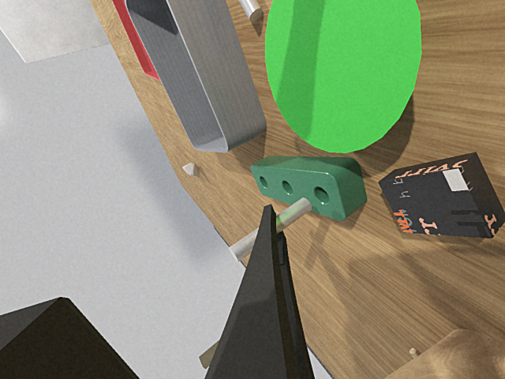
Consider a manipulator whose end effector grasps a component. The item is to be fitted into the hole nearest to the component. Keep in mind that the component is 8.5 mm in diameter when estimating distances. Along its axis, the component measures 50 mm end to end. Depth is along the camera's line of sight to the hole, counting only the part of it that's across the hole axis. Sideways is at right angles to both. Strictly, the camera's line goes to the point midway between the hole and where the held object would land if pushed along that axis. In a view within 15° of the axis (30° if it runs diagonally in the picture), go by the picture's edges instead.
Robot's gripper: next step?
It's lined up and straight, so guide it straight in.
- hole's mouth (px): [321, 195]
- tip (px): [306, 204]
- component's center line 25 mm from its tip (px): [272, 227]
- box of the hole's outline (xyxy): [313, 187, 328, 203]
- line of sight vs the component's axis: 60°
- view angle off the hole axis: 56°
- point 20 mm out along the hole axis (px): [296, 213]
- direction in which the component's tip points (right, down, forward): [0.81, -0.48, 0.35]
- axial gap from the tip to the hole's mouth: 11 mm
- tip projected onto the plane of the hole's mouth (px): [320, 194]
